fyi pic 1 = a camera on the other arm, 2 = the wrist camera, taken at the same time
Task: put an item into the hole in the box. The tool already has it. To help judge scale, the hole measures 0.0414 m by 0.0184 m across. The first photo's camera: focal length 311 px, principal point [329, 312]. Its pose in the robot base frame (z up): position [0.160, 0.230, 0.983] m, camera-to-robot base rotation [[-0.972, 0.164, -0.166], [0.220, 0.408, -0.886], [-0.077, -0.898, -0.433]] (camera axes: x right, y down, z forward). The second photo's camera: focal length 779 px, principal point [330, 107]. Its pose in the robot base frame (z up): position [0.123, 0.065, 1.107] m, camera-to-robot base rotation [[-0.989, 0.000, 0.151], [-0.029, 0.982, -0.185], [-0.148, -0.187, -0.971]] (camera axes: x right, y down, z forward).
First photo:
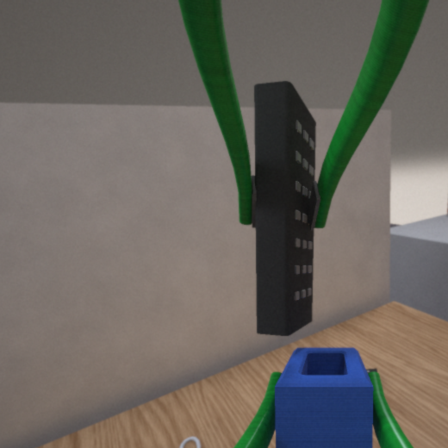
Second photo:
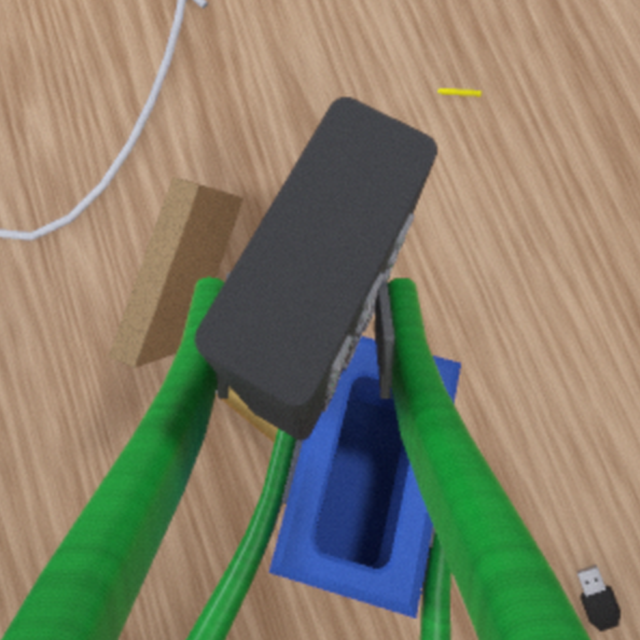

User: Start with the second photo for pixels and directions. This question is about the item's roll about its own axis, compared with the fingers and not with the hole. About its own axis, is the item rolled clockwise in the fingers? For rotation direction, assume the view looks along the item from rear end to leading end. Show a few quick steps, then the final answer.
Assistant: Across its leading end, its midline runs from [287, 335] to [344, 368]
Square in the fingers, that would run from [282, 351] to [348, 351]
So it's rolled about 28° clockwise
Answer: Yes
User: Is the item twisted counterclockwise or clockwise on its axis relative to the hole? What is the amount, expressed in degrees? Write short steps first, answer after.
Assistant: Across its leading end, its midline runs from [287, 335] to [344, 368]
Matched to the hole, that would run from [284, 342] to [347, 360]
So it's rolled about 13° clockwise
Answer: Clockwise, 13°
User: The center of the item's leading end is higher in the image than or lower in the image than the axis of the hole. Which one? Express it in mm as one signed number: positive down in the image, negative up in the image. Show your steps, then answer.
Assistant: Leading end at [315, 351], hole at [370, 466]
Gap along the axis ≈ 12.6 mm
Pushed straight in, it lands at [315, 362]
Its miss has a component of 104.2 px up in the image
Scale that way ≈ 4.21 px/mm
Offset = 104.2 / 4.21 = 24.8 mm
Answer: -24.8
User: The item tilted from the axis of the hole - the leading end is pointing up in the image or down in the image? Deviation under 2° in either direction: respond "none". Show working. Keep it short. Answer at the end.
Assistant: Leading end at [315, 351]
50 mm back along its center line: [318, 313]
If it were straight, that would be at [315, 294]
The difference has a component of 19.4 px down in the image
At about 5.25 px/mm, that's 19.4 / 5.25 = 3.7 mm
Its rear end leans asin(3.7 / 50) = 4° that way, so its leading end points up in the image
Answer: Up
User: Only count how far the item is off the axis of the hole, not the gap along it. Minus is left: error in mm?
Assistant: -13.6 mm
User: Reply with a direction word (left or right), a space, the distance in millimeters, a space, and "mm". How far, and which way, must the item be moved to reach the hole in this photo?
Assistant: right 13.6 mm
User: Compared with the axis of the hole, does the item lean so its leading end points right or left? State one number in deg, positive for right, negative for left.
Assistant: -1
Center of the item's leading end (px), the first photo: [287, 326]
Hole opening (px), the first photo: [325, 360]
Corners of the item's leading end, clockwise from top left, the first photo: [254, 333], [286, 318], [313, 320], [288, 336]
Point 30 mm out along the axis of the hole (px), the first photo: [325, 293]
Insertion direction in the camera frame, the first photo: [0.00, 1.00, 0.09]
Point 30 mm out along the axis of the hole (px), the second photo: [379, 453]
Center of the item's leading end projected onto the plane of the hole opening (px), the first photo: [287, 350]
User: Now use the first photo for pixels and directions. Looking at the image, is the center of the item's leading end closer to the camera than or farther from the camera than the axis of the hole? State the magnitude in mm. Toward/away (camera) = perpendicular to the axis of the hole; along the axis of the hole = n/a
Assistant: Farther, 21.9 mm
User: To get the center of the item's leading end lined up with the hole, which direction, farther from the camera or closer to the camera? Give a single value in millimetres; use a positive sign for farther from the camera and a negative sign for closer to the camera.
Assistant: -21.9
